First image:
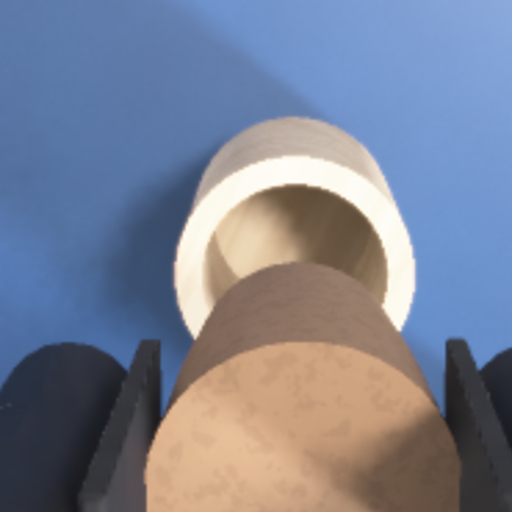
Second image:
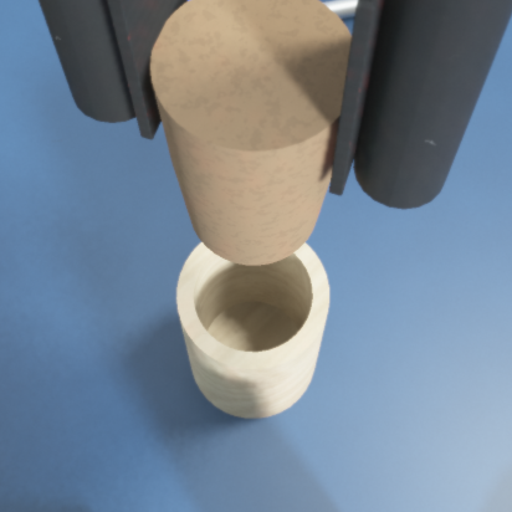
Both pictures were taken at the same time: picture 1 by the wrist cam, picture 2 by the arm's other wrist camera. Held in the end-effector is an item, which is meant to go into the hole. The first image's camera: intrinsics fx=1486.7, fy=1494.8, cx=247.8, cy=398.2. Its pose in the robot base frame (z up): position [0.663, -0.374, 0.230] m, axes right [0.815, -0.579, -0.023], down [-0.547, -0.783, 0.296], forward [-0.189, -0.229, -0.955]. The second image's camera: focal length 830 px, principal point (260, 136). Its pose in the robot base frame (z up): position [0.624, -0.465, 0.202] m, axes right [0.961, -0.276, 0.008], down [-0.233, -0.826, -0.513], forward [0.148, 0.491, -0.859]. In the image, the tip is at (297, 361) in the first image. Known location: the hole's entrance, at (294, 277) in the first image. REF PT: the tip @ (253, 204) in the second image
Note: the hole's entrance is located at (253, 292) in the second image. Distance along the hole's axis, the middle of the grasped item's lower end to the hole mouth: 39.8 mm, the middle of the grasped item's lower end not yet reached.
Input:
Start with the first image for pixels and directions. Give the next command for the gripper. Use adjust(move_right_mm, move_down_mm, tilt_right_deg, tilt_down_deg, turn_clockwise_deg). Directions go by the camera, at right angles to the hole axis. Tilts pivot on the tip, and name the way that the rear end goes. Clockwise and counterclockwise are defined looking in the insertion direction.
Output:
adjust(0.0, 0.1, 0, 0, 0)
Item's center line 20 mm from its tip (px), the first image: (300, 421)
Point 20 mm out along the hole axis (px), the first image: (295, 315)
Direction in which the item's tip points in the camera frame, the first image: [0.02, -0.29, 0.96]
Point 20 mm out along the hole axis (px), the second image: (253, 253)
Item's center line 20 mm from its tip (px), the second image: (254, 141)
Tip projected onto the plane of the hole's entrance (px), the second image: (253, 292)
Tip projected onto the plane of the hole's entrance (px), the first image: (294, 276)
